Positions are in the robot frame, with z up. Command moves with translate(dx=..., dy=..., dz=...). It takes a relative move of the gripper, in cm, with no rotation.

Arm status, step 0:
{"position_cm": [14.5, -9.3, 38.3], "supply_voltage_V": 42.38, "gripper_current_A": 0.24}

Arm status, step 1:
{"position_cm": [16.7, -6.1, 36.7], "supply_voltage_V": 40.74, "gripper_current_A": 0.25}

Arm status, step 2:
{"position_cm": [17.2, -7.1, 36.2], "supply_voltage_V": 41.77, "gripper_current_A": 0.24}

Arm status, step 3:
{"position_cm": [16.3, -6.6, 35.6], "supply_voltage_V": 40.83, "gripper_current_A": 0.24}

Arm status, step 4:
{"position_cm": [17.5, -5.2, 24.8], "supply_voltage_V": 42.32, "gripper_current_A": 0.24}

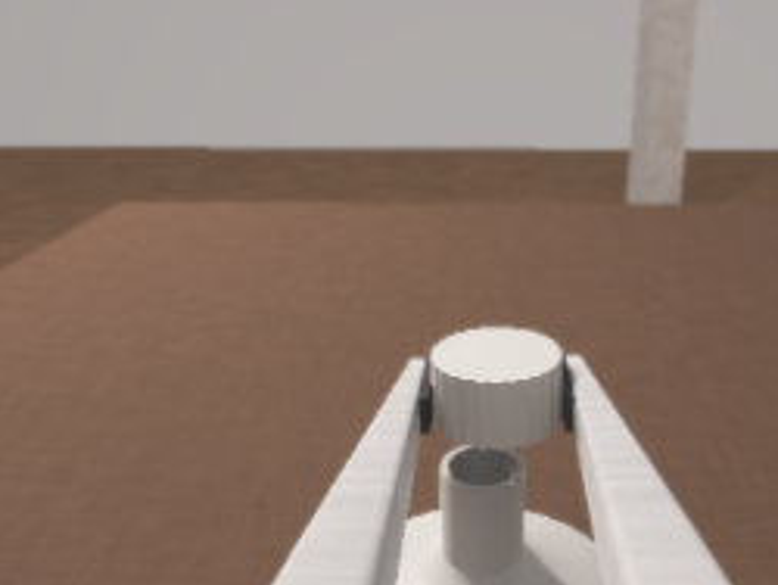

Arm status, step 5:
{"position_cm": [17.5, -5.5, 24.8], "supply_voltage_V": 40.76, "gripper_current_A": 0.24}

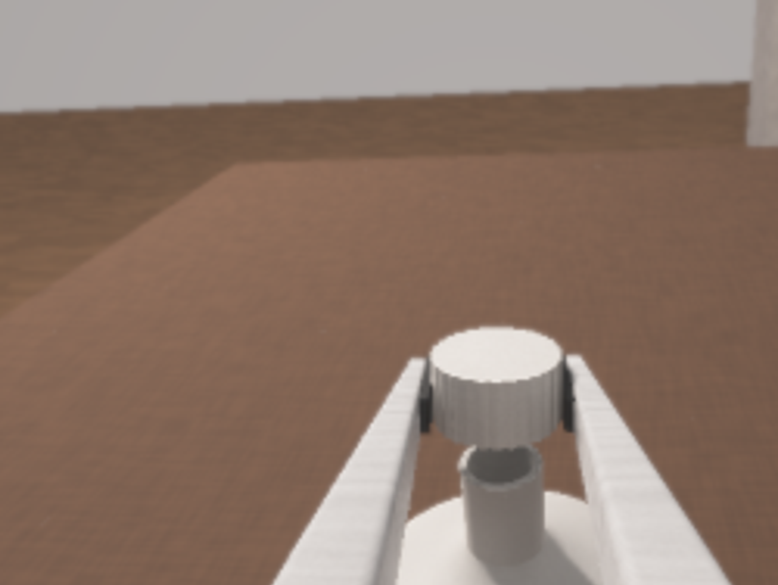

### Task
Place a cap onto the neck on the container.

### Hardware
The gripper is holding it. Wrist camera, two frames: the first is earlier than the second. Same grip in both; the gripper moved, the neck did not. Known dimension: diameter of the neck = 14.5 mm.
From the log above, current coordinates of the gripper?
[17.5, -5.5, 24.8]
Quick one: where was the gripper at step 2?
[17.2, -7.1, 36.2]
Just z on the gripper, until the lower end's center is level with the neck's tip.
translate(dx=0.0, dy=0.0, dz=-0.9)
